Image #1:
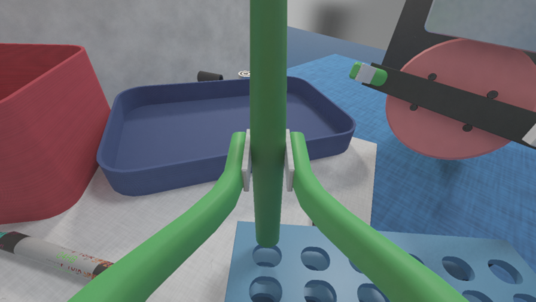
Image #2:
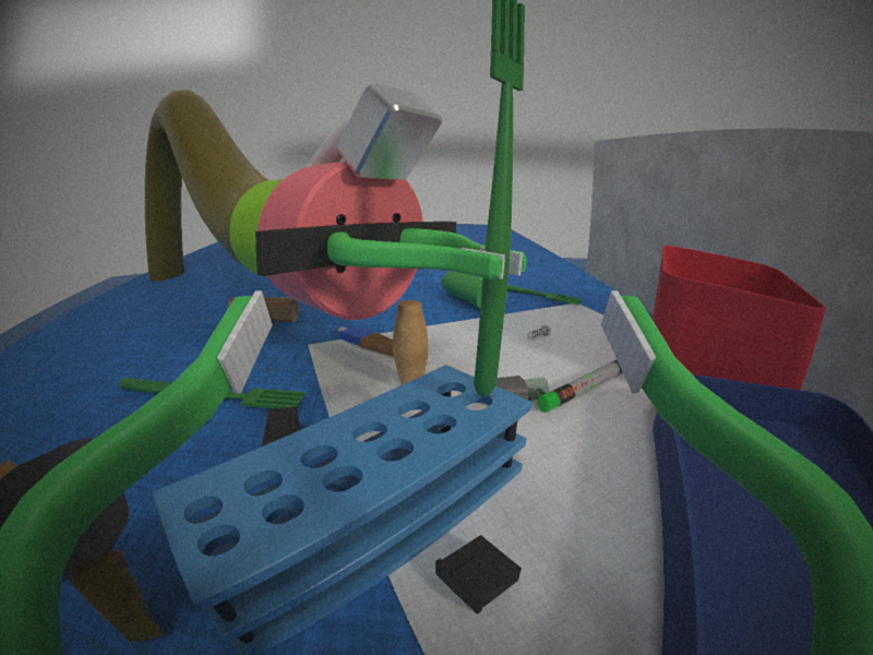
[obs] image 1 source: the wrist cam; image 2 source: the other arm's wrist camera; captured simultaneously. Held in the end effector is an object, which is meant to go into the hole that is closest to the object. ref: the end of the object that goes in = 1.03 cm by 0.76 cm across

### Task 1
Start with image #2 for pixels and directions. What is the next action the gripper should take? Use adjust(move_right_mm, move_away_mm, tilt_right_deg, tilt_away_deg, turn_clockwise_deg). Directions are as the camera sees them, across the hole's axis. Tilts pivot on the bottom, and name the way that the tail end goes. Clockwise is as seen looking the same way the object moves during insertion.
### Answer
adjust(-2.5, 1.6, -2, -3, 2)

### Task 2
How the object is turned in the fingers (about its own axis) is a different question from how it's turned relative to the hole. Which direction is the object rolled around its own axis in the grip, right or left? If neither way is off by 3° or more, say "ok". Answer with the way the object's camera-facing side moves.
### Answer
ok
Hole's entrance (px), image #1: (267, 254)
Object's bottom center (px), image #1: (267, 242)
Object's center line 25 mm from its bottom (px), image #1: (267, 208)
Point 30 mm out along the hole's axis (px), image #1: (272, 216)
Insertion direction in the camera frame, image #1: [-0.07, 0.77, 0.63]
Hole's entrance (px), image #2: (477, 401)
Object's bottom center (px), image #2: (484, 392)
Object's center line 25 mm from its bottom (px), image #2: (490, 335)
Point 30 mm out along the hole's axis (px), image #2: (481, 335)
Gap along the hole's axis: 5.3 mm
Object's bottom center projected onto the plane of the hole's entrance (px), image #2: (483, 404)
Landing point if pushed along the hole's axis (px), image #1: (266, 248)
